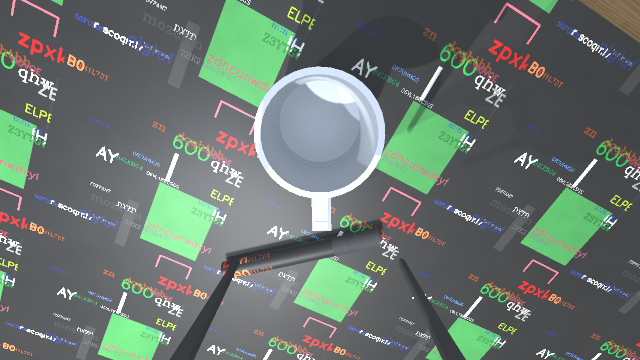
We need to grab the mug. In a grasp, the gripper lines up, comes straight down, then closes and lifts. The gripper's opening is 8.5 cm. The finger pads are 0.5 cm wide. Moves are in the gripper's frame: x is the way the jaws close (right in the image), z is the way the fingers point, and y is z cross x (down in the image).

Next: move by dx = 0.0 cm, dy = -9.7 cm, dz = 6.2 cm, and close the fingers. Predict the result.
A finger catches its edge, and pushes it aside.
